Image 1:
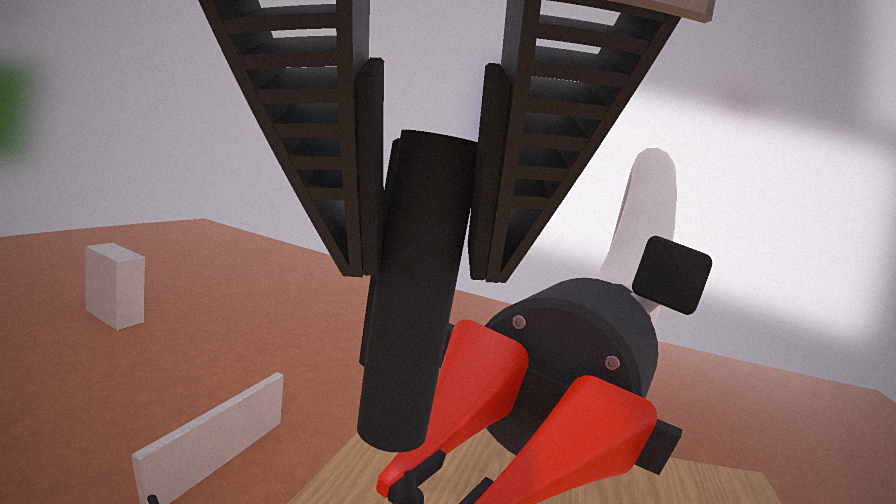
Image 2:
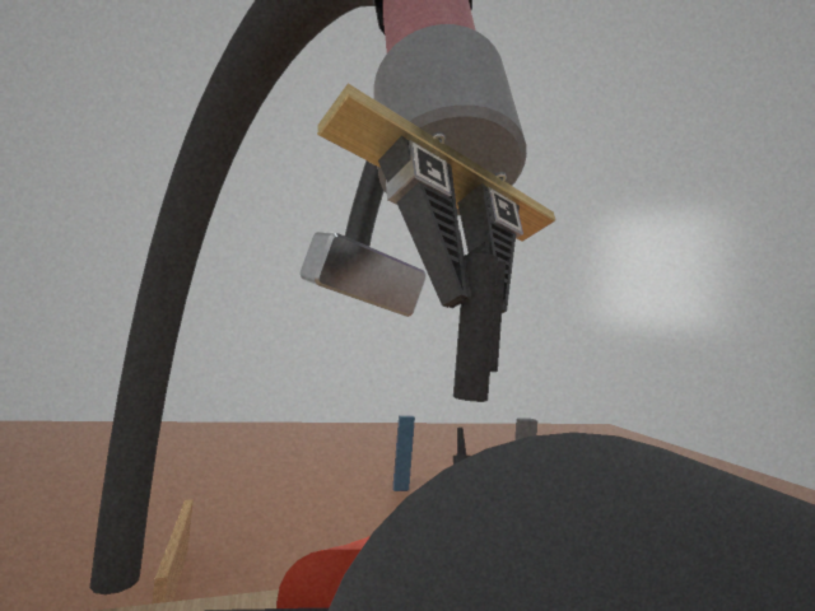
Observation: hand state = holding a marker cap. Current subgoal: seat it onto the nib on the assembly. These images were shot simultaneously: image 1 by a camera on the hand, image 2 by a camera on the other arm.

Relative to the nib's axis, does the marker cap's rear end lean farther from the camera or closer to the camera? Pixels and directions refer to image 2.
closer
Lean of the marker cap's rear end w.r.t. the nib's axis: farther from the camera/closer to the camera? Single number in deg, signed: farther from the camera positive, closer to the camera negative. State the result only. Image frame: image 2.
-18
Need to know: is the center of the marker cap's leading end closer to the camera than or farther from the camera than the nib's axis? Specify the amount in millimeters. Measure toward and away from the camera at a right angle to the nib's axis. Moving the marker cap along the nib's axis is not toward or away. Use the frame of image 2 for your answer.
farther, 0.5 mm
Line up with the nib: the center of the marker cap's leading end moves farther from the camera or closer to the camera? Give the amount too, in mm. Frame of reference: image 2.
closer, 0.5 mm
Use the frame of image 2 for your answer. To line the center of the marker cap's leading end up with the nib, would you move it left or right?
left
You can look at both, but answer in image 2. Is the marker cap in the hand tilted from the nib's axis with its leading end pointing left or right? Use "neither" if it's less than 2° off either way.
left
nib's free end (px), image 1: [409, 474]
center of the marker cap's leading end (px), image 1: [391, 432]
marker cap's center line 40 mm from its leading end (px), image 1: [432, 187]
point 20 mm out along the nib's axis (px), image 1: [409, 401]
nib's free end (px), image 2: [460, 427]
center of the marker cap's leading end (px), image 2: [470, 399]
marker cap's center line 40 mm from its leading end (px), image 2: [479, 278]
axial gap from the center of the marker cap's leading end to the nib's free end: 9.0 mm
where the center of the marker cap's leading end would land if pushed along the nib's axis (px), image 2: [472, 427]
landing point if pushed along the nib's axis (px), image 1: [392, 462]
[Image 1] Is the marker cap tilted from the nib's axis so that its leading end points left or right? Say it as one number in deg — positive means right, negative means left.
-9
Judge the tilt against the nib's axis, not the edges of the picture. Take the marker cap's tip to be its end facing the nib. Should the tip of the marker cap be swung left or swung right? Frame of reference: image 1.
It should be swung right.
